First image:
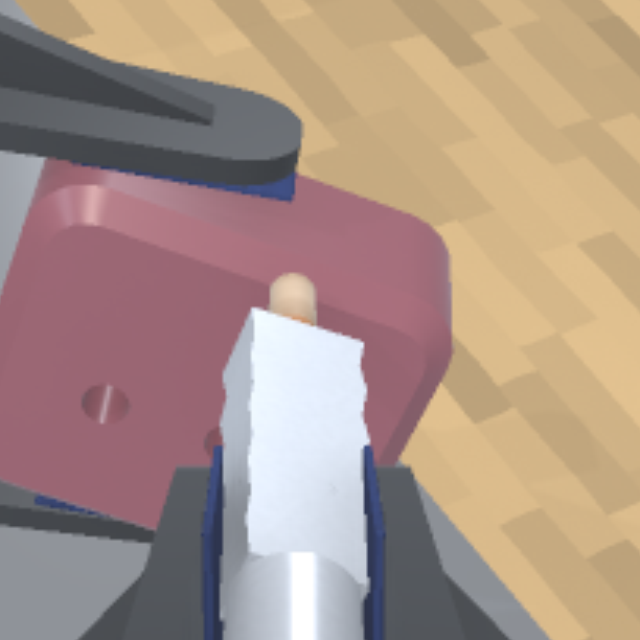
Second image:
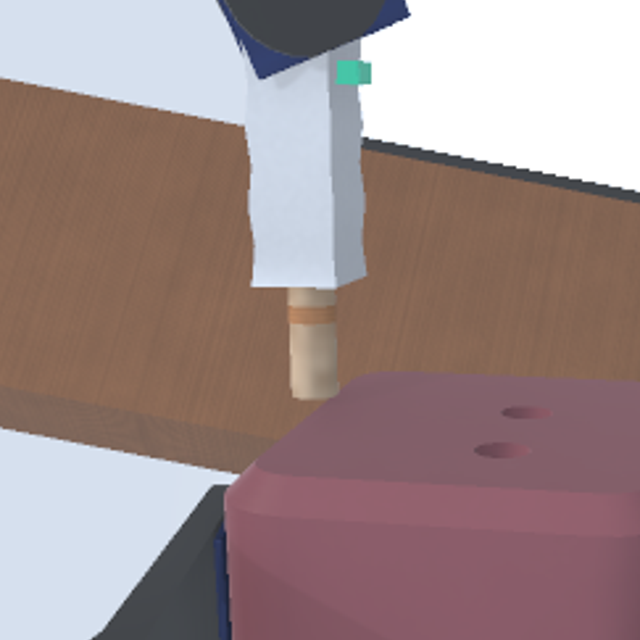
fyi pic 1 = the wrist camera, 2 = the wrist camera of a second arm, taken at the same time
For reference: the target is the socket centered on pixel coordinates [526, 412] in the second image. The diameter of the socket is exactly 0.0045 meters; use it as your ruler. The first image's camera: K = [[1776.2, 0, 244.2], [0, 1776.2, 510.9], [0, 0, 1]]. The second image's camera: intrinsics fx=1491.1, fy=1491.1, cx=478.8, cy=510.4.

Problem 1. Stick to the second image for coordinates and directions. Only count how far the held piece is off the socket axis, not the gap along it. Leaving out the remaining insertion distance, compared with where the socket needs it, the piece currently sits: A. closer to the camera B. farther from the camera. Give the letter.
B

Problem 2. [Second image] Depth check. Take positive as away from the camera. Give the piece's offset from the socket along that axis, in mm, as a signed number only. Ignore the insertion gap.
+4

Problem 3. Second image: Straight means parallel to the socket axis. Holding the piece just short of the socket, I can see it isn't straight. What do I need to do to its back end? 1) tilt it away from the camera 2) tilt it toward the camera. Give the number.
2

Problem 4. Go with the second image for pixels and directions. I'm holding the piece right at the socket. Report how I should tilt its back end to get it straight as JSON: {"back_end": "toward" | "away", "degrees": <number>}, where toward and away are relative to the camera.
{"back_end": "toward", "degrees": 3}

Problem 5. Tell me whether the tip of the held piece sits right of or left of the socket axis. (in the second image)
Left
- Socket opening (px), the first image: (227, 444)
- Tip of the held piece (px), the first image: (292, 292)
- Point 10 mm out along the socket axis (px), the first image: (218, 514)
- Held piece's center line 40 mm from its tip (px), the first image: (293, 612)
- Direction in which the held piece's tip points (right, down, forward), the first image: [0.02, -0.65, 0.76]
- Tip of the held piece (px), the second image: (315, 395)
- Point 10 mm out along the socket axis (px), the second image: (528, 296)
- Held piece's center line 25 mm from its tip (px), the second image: (304, 97)
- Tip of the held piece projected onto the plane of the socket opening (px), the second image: (315, 404)
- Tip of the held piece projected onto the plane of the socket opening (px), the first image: (292, 286)
